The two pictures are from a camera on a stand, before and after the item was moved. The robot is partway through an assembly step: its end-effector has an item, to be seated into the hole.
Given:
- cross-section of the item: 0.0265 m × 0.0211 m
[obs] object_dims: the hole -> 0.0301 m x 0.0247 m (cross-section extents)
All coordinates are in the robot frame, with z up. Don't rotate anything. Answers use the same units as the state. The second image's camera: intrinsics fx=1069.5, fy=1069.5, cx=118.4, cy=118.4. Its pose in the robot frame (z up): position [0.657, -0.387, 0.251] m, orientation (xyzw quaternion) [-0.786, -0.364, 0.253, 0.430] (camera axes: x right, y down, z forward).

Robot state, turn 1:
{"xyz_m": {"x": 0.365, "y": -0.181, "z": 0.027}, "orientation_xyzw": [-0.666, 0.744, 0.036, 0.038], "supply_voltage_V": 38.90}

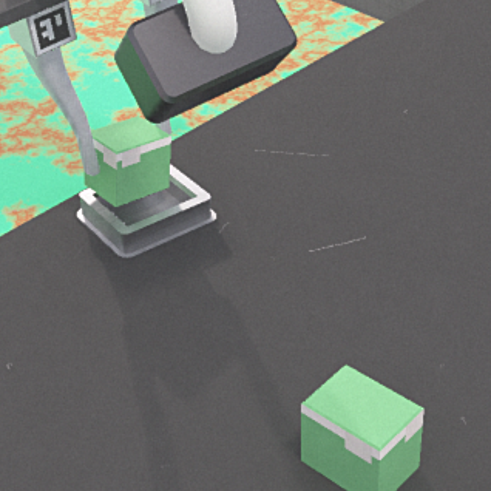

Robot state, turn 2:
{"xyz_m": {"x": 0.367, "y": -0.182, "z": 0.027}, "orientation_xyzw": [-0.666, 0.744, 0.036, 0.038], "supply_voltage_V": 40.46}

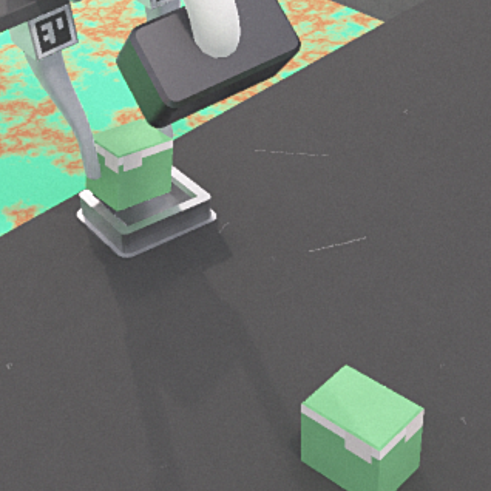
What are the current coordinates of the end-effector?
{"x": 0.367, "y": -0.182, "z": 0.027}
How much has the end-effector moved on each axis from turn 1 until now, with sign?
{"x": 0.002, "y": -0.001, "z": 0.000}
